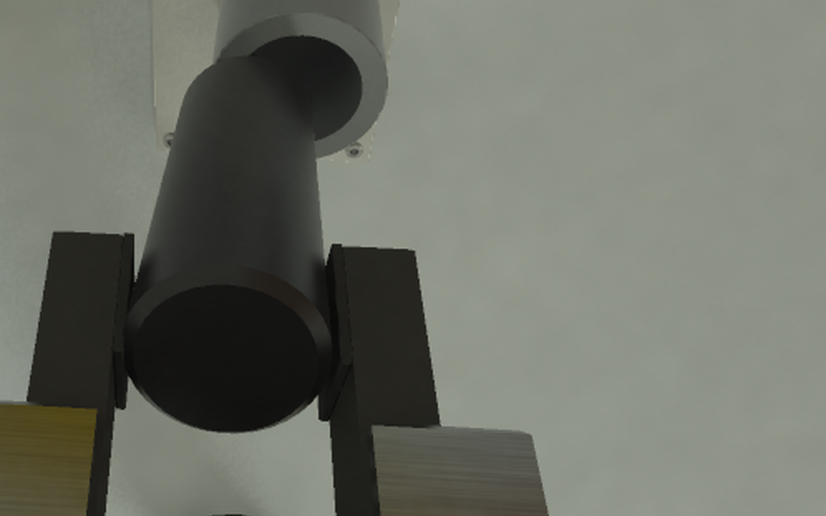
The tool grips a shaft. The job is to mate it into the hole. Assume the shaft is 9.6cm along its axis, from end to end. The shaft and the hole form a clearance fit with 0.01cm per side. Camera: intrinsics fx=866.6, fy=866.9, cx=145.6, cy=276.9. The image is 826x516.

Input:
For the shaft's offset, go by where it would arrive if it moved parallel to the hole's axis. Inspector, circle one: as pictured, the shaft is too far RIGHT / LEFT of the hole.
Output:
Left
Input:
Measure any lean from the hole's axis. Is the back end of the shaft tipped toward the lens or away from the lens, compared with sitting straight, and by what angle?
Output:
Toward the lens, 14°
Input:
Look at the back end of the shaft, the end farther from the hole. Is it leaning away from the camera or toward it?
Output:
Toward it
